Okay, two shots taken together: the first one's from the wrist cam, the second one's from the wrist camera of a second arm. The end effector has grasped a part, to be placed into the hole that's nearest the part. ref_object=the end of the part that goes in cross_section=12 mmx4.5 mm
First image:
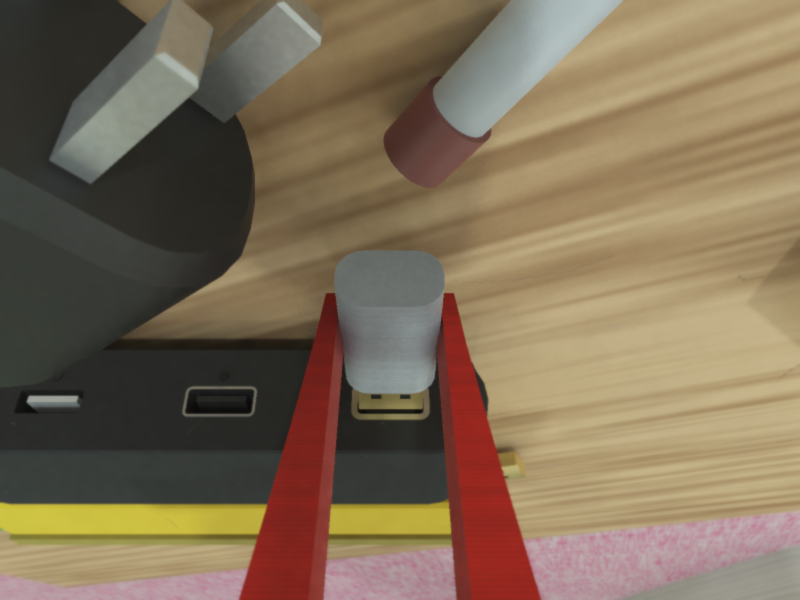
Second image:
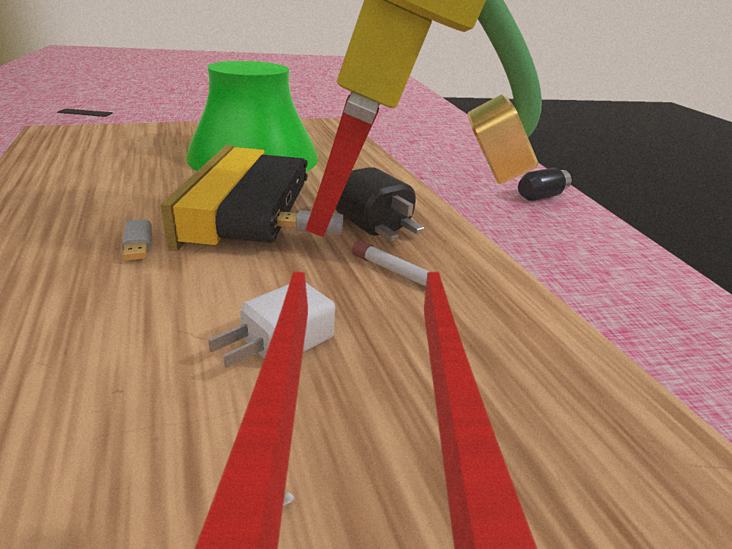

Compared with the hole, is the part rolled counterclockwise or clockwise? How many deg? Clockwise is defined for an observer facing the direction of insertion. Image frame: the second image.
0°
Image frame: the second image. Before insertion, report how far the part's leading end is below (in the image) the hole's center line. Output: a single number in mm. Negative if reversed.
+0.1
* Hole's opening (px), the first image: (390, 401)
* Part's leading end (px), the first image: (390, 398)
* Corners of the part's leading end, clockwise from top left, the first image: (359, 388), (421, 388), (422, 409), (359, 409)
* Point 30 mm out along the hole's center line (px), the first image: (390, 319)
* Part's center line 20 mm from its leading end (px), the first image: (390, 346)
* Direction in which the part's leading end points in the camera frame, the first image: [0.01, 0.56, 0.83]
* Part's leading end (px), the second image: (278, 218)
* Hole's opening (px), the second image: (277, 218)
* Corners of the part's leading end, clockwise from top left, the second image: (280, 211), (281, 217), (276, 226), (276, 219)
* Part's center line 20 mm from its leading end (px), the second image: (310, 221)
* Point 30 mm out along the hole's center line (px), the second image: (324, 222)
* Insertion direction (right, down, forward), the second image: [-0.99, -0.10, 0.04]
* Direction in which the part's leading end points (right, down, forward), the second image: [-0.99, -0.10, 0.03]
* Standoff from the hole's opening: 1.1 mm
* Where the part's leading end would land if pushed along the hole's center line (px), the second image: (277, 218)
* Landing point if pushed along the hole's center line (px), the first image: (390, 401)
